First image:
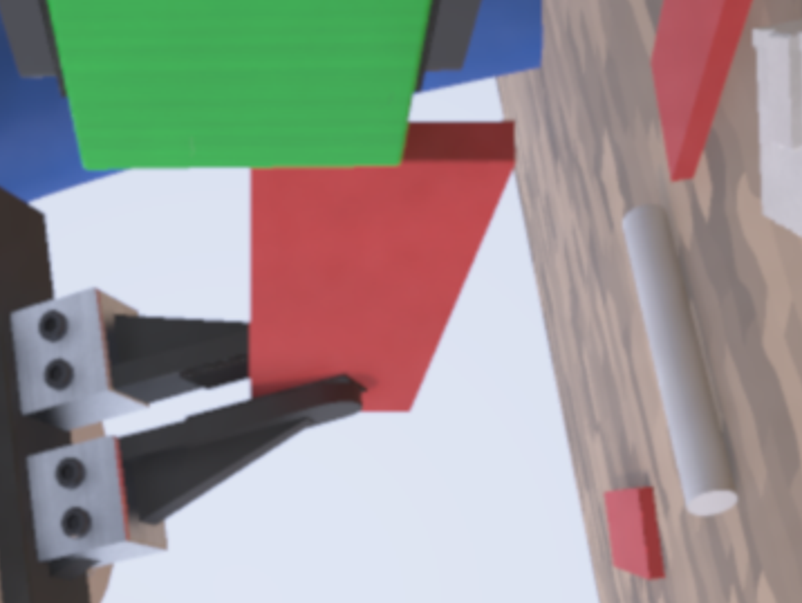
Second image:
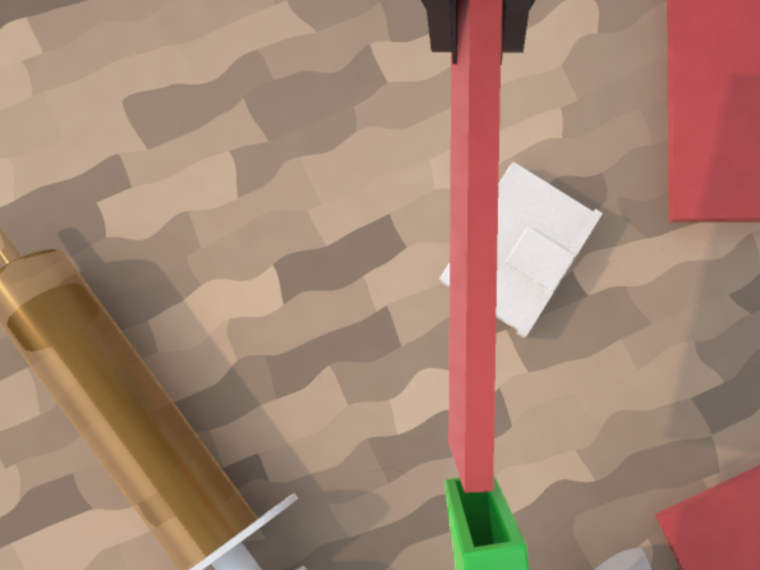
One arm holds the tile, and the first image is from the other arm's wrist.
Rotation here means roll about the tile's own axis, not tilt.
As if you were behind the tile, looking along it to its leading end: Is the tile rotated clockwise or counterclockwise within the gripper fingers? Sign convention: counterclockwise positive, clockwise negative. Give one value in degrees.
7
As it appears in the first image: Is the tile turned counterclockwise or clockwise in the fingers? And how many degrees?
clockwise, 7 degrees
